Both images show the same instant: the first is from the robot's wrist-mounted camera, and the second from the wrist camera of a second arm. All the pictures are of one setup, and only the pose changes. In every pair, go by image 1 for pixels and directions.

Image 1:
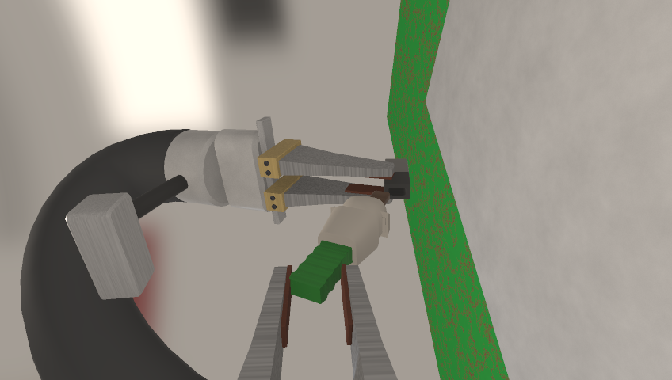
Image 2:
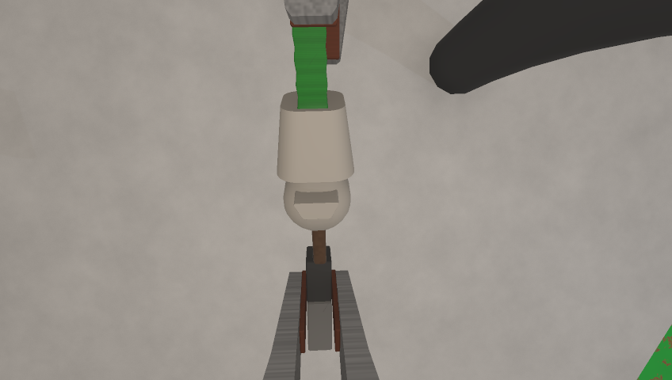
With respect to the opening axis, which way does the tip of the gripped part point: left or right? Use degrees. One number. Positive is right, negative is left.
+18
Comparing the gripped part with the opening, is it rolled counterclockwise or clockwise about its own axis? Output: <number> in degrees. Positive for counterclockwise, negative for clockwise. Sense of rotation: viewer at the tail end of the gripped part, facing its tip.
-1
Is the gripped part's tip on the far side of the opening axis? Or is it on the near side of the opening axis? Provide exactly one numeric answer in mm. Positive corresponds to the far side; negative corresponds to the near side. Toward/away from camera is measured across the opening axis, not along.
+0.7
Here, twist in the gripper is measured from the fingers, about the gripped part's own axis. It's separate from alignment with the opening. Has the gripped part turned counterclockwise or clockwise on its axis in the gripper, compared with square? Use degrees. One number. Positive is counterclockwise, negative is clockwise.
+5
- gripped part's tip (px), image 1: (382, 194)
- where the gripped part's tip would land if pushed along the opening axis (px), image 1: (382, 192)
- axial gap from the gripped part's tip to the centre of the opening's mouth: 4.1 mm

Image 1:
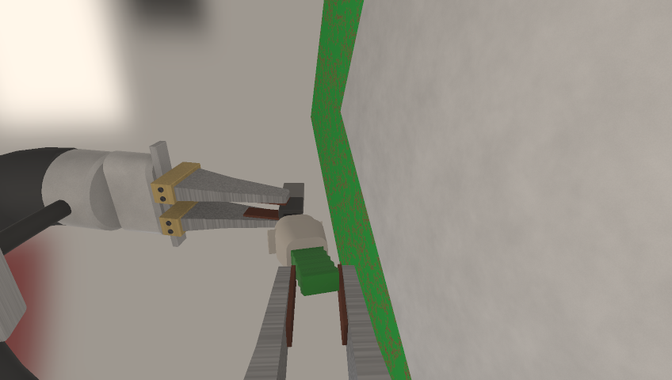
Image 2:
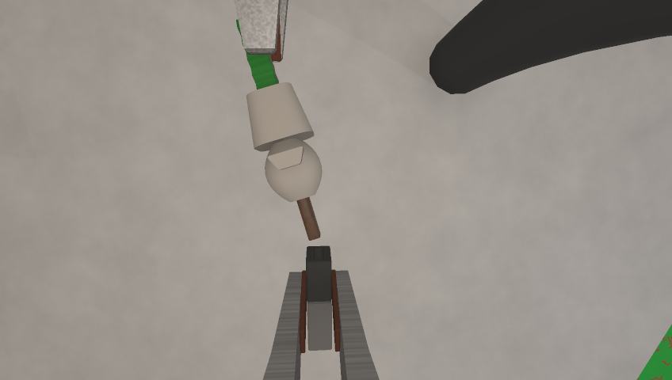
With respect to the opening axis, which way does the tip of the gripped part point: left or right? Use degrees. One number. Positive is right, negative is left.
-10
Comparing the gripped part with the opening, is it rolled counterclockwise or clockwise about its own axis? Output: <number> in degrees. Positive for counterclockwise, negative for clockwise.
0
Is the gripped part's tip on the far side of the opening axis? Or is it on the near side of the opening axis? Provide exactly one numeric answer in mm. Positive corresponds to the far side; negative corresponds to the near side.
-1.6
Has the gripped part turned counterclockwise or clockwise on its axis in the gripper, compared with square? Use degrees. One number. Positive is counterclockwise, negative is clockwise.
+2
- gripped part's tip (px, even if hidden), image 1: (289, 221)
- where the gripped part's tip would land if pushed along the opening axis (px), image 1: (290, 215)
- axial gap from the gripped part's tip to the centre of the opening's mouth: 8.8 mm

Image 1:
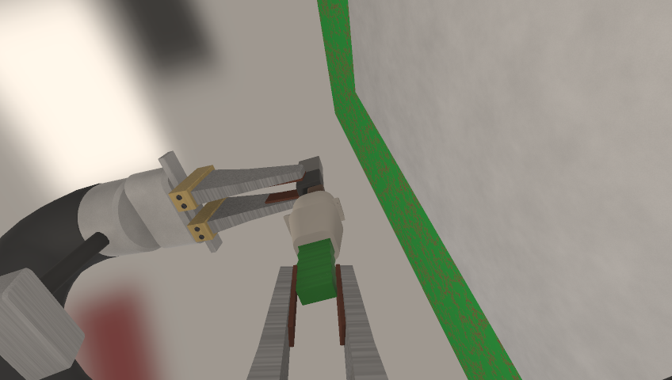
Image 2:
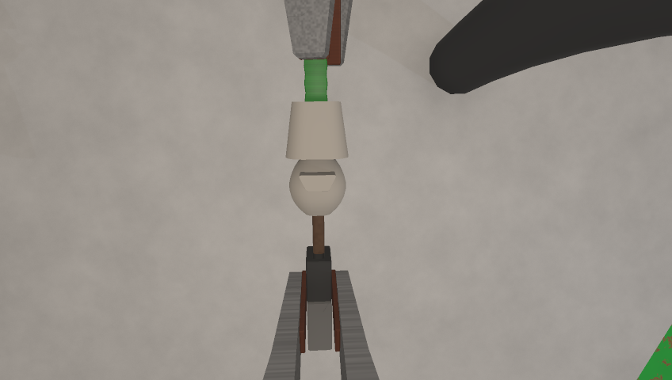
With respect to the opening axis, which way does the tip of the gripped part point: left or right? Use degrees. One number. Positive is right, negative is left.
0
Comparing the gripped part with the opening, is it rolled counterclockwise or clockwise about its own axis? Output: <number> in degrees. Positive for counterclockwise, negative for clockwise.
0
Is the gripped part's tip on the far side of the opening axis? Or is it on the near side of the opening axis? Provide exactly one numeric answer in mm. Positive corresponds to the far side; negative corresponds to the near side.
-1.3
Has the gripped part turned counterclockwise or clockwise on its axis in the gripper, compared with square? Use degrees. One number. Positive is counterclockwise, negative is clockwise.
+17
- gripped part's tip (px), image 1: (316, 189)
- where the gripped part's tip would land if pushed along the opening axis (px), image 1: (316, 188)
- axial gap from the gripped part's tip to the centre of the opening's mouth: 0.1 mm

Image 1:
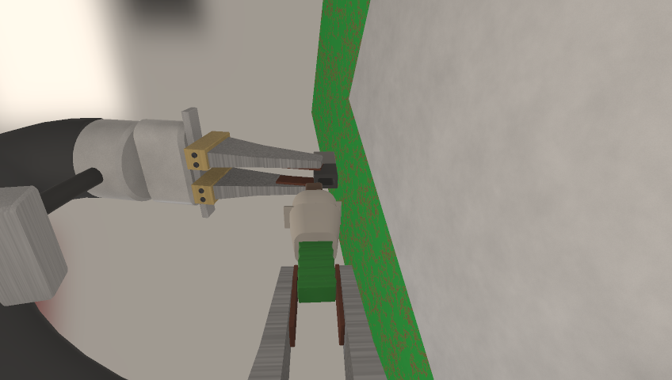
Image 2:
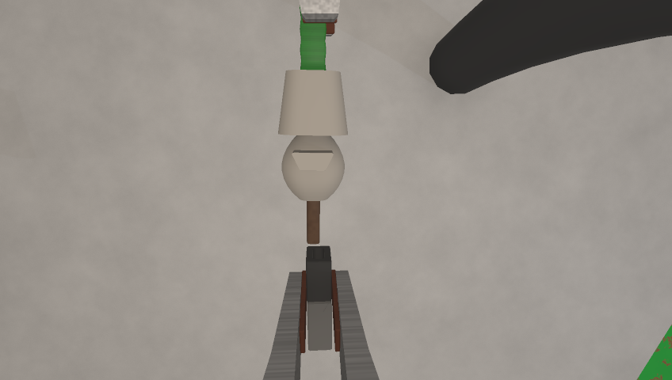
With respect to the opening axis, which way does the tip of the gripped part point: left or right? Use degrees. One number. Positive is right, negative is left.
-1
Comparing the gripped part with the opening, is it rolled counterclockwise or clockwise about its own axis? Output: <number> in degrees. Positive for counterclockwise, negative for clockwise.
0
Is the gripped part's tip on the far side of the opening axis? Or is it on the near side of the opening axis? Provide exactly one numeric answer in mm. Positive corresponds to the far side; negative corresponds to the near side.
-2.5
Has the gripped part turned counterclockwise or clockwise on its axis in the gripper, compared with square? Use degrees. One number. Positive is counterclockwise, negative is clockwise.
0
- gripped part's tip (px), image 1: (313, 186)
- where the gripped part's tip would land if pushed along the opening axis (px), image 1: (313, 179)
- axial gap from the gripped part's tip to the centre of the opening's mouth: 11.6 mm

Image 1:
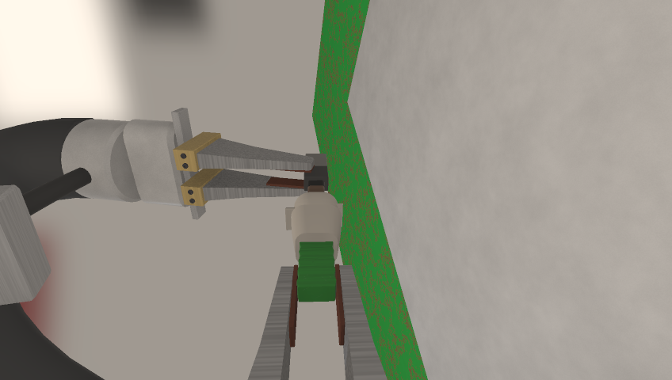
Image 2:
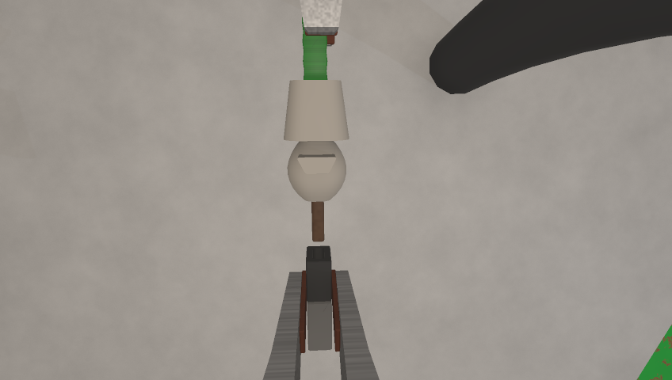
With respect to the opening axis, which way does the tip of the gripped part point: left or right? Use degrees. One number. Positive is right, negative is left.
0
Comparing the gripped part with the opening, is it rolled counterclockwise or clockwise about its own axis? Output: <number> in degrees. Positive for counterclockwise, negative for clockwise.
0
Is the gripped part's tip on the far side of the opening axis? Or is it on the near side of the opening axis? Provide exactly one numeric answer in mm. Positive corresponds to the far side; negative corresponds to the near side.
0.0
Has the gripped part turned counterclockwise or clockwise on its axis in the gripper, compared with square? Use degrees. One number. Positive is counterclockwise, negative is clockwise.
0
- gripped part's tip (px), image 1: (316, 189)
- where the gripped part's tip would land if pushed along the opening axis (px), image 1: (316, 183)
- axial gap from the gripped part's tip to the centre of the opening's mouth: 8.7 mm
